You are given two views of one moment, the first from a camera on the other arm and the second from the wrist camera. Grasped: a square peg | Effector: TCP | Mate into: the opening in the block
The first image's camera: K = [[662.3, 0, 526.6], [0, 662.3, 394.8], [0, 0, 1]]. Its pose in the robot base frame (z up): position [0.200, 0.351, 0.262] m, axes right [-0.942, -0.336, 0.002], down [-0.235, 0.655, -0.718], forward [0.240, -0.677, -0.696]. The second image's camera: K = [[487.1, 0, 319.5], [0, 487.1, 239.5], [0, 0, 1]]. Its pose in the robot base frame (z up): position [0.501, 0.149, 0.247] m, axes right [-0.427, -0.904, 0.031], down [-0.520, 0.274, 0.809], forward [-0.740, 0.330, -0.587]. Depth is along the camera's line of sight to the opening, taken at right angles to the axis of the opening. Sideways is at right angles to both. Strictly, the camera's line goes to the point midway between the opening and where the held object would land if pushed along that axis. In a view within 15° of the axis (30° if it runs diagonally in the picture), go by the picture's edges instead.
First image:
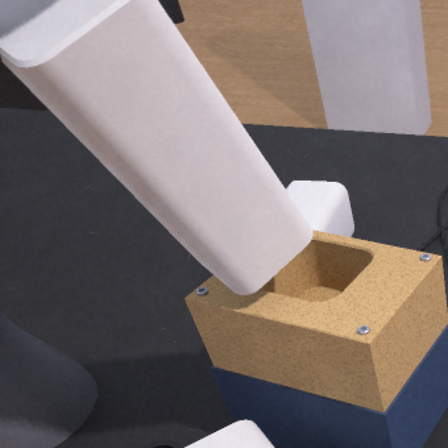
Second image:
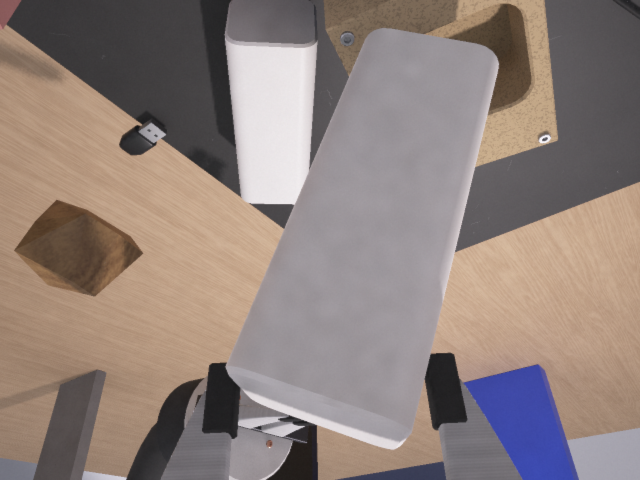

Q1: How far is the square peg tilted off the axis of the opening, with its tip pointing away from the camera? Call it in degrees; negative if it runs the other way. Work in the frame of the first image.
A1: 16
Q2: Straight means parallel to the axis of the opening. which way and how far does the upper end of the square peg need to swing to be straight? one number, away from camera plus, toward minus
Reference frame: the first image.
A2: +16°
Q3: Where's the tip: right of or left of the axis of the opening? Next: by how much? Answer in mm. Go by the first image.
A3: Left, 20.5 mm
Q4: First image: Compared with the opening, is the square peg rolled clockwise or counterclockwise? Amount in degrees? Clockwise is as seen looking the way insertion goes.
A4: Clockwise, 23 degrees
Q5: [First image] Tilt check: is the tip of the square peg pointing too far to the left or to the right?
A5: right
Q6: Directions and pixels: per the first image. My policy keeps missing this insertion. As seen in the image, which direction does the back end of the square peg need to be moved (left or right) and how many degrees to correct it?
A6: Right, 16 degrees
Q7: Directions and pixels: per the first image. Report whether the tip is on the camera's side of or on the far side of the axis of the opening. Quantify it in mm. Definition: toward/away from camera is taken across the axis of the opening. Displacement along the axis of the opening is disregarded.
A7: Camera's side, 0.3 mm
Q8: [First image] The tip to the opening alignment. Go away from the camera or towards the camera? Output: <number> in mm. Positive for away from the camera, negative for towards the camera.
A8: 0.3
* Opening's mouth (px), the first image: (312, 267)
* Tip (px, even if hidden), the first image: (255, 245)
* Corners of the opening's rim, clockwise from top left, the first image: (241, 283), (298, 234), (379, 251), (328, 304)
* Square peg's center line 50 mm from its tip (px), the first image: (184, 158)
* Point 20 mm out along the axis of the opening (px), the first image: (302, 227)
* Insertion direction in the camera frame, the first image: [0.00, 0.72, 0.70]
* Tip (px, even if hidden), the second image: (424, 86)
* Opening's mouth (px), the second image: (465, 75)
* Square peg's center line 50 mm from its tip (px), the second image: (384, 208)
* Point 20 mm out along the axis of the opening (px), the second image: (477, 110)
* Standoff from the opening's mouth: 16.2 mm
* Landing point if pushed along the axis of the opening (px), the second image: (417, 57)
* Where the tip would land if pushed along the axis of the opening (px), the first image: (265, 277)
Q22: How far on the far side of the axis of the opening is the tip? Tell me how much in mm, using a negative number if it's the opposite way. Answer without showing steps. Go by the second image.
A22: -14.8
